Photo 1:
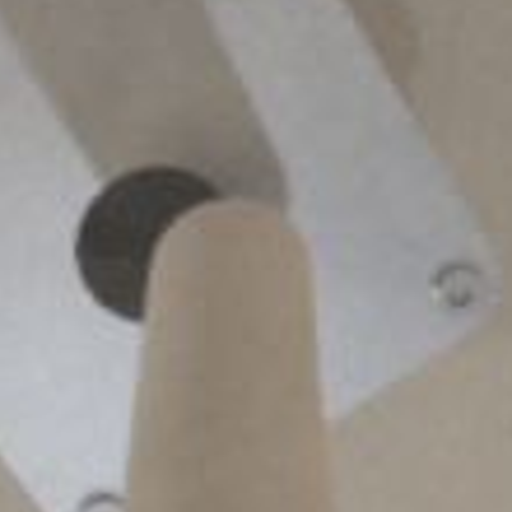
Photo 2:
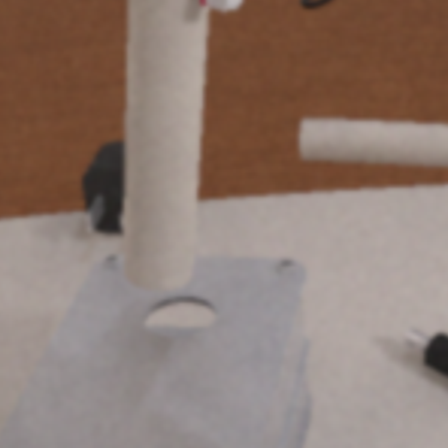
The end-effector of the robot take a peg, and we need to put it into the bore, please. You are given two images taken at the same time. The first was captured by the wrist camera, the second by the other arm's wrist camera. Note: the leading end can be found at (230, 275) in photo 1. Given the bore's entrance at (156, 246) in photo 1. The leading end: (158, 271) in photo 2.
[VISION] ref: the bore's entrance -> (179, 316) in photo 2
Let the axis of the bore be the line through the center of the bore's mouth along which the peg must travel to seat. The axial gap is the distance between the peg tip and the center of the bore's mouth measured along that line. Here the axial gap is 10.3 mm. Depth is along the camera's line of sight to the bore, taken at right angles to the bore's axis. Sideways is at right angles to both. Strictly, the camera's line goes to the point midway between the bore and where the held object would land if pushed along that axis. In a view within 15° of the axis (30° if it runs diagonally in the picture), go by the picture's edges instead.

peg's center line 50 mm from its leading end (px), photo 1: (225, 490)
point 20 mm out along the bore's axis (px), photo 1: (175, 300)
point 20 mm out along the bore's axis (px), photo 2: (170, 247)
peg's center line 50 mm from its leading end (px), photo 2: (164, 89)
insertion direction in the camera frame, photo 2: [0.08, 0.76, 0.64]
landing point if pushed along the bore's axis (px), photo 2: (162, 305)
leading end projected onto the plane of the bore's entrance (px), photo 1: (218, 249)
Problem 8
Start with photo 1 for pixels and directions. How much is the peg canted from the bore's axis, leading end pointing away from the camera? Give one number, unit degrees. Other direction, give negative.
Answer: -1
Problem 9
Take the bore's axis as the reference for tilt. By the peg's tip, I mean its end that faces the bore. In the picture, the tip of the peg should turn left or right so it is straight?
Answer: left
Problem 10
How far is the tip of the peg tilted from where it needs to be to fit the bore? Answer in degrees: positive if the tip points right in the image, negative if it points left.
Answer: +9°
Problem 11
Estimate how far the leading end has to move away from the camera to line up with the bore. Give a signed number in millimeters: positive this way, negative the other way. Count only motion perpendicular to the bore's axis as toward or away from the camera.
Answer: -3.2
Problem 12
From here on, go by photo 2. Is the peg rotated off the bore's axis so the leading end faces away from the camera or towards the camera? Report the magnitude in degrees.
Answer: away, 4°
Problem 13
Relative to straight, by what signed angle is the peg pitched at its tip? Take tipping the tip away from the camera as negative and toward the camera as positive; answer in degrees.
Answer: -4°
